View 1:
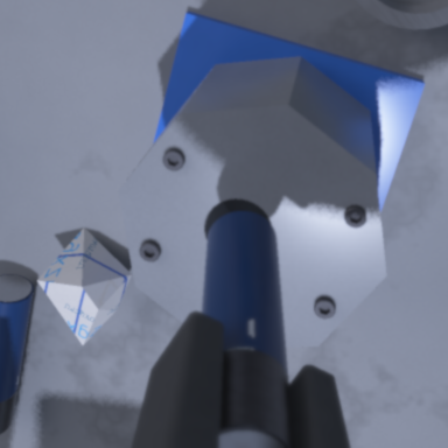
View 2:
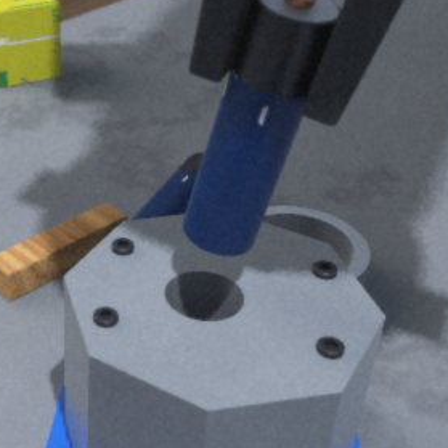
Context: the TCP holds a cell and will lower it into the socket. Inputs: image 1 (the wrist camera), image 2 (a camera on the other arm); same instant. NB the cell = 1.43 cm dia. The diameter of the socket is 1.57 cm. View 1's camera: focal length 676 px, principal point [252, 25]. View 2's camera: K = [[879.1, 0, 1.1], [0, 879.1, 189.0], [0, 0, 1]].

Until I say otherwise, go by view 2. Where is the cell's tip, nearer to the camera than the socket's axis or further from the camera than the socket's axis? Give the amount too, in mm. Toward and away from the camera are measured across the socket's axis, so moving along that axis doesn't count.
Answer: further, 5 mm
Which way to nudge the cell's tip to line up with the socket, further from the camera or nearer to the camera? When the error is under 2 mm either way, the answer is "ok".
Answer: nearer
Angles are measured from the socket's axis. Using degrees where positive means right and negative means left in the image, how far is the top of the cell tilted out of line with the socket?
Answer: 10.1°
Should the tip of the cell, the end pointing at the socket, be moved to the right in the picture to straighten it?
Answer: Yes
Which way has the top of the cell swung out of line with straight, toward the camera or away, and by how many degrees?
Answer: Toward the camera, 3.7°
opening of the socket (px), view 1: [238, 231]
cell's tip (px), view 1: [242, 240]
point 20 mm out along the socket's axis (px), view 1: [222, 282]
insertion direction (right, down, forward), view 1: [0.14, -0.20, 0.97]
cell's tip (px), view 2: [217, 232]
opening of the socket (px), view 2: [204, 295]
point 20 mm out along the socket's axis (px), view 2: [212, 212]
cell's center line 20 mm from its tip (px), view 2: [246, 151]
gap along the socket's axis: 12 mm
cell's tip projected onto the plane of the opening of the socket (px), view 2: [212, 280]
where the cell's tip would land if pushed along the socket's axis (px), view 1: [250, 212]
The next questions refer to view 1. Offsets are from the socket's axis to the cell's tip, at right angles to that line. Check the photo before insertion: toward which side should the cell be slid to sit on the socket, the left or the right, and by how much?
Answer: The left, 1 mm
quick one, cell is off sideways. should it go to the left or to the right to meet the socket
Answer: to the left
